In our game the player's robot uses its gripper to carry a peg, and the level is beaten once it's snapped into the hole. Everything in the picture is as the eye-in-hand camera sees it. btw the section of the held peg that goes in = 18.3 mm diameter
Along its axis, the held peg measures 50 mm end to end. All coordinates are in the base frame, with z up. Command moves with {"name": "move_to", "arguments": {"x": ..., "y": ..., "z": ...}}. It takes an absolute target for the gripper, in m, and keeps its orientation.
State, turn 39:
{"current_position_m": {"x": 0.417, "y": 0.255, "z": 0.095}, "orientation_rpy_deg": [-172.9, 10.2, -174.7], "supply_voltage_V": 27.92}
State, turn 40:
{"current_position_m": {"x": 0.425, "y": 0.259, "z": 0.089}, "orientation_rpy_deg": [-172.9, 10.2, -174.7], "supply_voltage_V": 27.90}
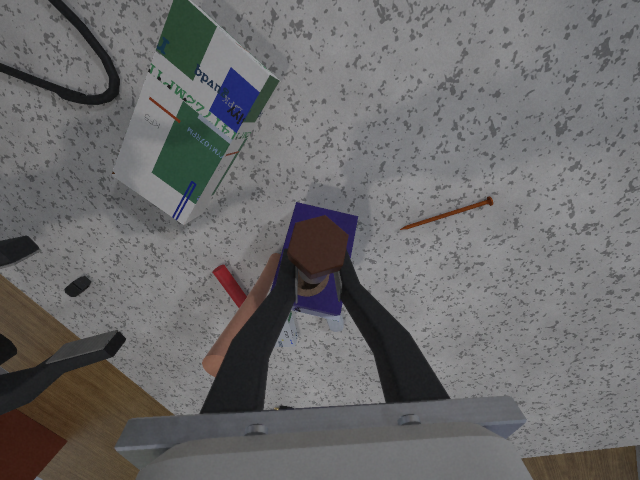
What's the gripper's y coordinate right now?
0.259
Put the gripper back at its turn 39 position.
{"name": "move_to", "arguments": {"x": 0.417, "y": 0.255, "z": 0.095}}
